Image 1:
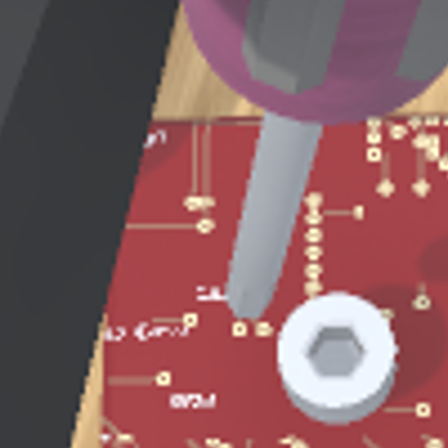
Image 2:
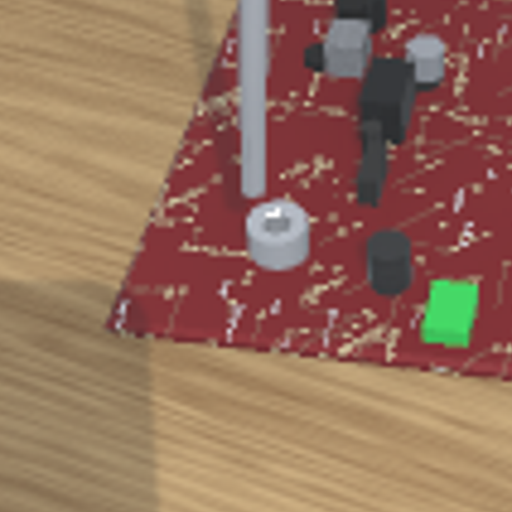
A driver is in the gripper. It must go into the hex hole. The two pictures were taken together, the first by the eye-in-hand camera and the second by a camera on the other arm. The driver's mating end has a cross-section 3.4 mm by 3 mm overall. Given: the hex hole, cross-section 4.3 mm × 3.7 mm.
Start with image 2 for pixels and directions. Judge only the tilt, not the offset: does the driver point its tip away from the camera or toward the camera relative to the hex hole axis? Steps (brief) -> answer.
Tip at (253, 191)
20 mm back along its center line: (253, 66)
If it were straight, that would be at (238, 75)
The difference has a component of 9.4 px away from the camera
At about 4.96 px/mm, that's 9.4 / 4.96 = 1.9 mm
Its tail end leans asin(1.9 / 20) = 5° that way, so its tip points toward the camera
=> Toward
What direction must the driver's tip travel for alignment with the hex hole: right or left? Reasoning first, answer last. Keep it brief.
Tip at (253, 191), hex hole at (276, 222)
Gap along the axis ≈ 11.2 mm
Pushed straight in, it lands at (260, 250)
Its miss has a component of 19.8 px left
Scale that way ≈ 7.18 px/mm
Offset = 19.8 / 7.18 = 2.8 mm
=> Right
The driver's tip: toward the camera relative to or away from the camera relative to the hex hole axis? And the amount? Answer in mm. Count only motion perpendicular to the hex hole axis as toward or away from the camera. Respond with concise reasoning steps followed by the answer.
Image 2: tip at (253, 191), hex hole at (276, 222)
Image 1: tip at (248, 297), hex hole at (335, 350)
Let g be the gap along the axis, d the offset away from image 2's camera, and s the offset to the right in image 2
s ≈ -2.8 mm
In image 2 it looks 4.5 mm out along the axis: 0.72 g + 0.69 d + 0.01 s = 4.5
In image 1 it looks -5.6 mm across the axis (right is positive): 0.99 d + 0.16 s = -5.6
Solving: g = 11.3 mm, d = -5.2 mm
=> 5.2 mm toward
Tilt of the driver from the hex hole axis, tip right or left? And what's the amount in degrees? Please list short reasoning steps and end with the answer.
Tip at (253, 191)
20 mm back along its center line: (253, 66)
If it were straight, that would be at (238, 75)
The difference has a component of 15.8 px right
At about 7.91 px/mm, that's 15.8 / 7.91 = 2.0 mm
Its tail end leans asin(2.0 / 20) = 6° that way, so its tip points left
=> 6° left
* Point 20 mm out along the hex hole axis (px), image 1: (324, 274)
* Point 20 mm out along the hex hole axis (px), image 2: (264, 114)
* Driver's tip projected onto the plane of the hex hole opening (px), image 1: (258, 338)
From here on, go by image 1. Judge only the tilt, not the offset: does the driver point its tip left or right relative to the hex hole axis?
Left
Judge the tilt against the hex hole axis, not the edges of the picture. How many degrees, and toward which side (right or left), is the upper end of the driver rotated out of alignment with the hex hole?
6° to the right
